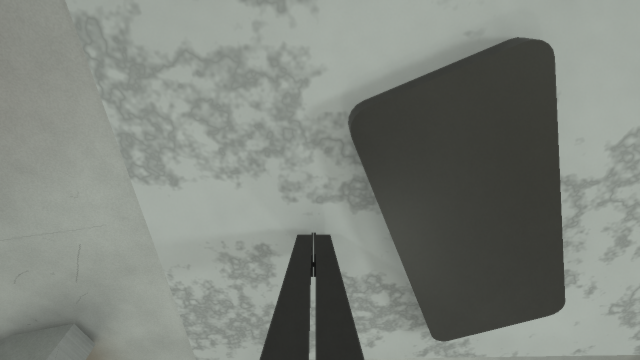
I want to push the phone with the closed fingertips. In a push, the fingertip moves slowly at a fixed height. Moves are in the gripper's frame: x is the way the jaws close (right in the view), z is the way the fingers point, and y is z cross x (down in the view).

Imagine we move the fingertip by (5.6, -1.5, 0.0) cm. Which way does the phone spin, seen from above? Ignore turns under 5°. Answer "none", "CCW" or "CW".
CW

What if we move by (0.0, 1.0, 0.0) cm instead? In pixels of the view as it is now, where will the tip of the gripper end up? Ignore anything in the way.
(313, 258)
